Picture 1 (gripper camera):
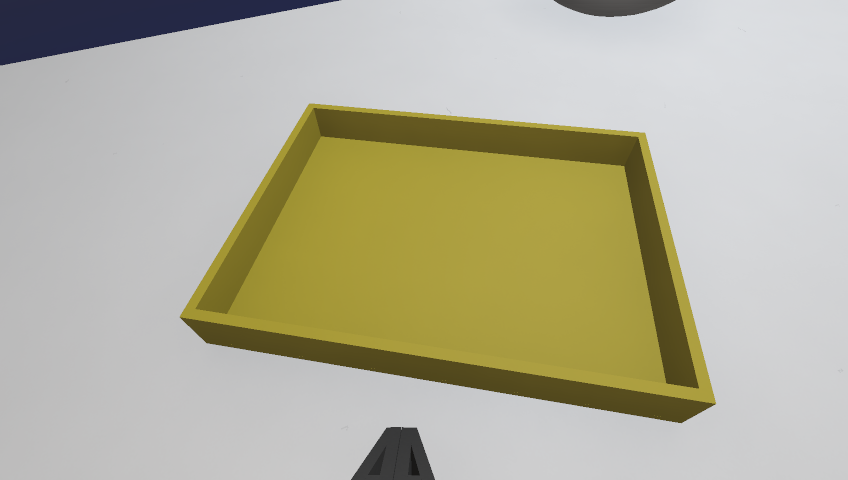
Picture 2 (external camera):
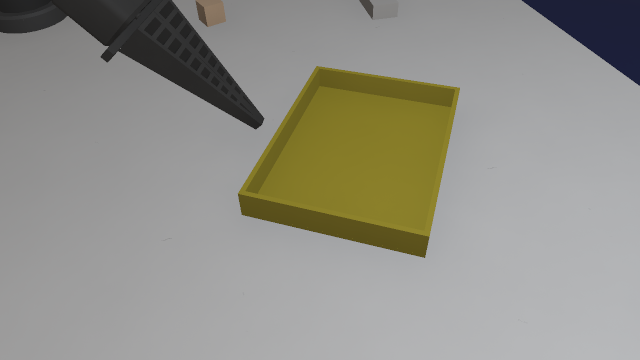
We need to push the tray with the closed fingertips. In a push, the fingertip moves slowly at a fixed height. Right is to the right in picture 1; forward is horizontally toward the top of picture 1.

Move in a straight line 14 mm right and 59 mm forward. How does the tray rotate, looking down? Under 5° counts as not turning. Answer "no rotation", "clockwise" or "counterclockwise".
no rotation

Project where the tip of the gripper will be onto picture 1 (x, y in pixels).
(441, 283)

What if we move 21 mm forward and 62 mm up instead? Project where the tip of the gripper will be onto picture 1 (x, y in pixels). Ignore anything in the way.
(388, 282)

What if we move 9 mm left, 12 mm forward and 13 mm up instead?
(371, 387)

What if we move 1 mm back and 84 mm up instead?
(369, 323)

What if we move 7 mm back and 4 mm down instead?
(402, 465)
